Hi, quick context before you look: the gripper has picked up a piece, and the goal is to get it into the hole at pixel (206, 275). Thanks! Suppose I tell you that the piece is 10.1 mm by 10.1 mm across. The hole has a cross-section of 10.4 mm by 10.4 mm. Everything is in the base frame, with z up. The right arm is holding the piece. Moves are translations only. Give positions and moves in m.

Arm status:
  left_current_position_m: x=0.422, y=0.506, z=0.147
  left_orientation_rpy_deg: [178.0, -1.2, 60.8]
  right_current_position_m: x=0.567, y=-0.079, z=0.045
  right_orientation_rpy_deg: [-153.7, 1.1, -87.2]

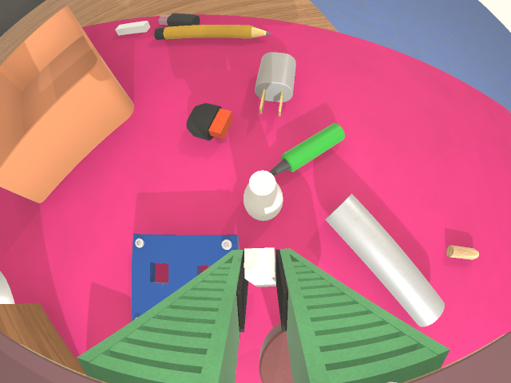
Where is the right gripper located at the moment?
x=0.567, y=-0.079, z=0.045
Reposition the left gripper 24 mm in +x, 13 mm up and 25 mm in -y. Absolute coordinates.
x=0.446, y=0.481, z=0.160
